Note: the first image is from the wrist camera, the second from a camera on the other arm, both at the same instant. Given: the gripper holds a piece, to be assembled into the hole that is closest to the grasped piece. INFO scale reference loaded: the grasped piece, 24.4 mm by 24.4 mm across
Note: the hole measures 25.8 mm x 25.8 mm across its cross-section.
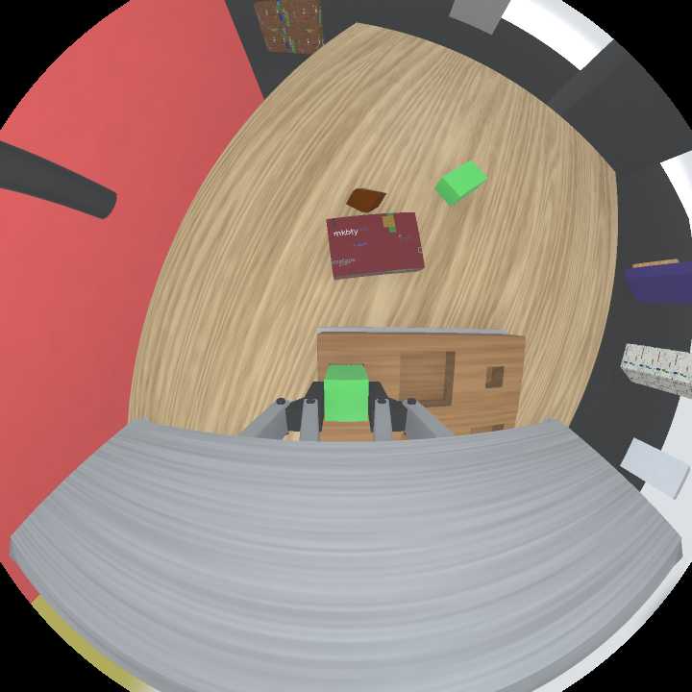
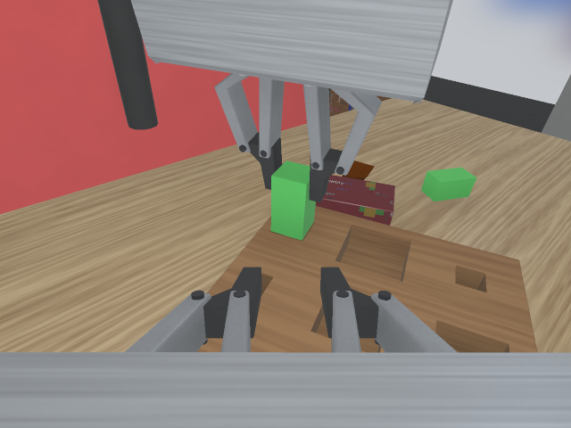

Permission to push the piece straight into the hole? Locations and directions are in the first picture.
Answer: Yes. It's lined up and straight, so push it straight in.
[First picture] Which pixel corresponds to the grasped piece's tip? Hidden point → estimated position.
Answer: x=346, y=381
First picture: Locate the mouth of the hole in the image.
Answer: x=346, y=381
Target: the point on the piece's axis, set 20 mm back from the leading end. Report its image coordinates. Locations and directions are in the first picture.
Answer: x=346, y=388
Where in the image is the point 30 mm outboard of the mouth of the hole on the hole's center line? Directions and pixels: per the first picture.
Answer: x=346, y=393
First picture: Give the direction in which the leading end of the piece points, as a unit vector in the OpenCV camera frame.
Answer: [0.00, -0.10, 0.99]
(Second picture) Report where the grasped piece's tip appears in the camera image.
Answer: x=292, y=226
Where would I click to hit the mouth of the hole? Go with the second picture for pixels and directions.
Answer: x=292, y=226
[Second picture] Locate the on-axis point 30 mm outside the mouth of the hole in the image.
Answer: x=294, y=192
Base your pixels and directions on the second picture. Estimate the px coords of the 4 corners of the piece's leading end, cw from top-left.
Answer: x=284, y=213, x=313, y=221, x=302, y=240, x=270, y=231
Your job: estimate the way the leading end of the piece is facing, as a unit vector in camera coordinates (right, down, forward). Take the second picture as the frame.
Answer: [-0.04, 0.81, 0.59]
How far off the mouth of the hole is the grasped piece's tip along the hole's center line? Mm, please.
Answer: 0.1 mm
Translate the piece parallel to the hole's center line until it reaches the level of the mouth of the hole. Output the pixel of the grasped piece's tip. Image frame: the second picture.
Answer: x=292, y=226
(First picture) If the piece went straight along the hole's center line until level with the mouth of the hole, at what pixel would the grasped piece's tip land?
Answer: x=346, y=381
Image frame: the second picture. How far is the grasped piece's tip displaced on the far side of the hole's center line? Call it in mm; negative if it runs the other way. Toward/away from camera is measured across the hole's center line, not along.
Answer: 0.0
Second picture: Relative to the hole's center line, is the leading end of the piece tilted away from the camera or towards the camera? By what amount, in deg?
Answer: 0.0 deg
